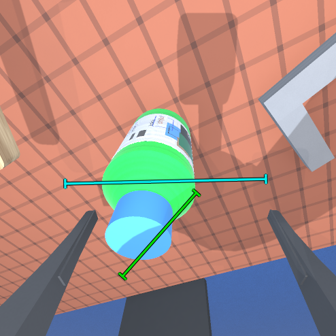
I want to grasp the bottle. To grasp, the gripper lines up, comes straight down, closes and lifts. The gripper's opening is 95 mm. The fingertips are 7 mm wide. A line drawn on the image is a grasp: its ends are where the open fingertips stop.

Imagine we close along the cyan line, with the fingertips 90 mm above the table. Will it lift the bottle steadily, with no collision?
No.
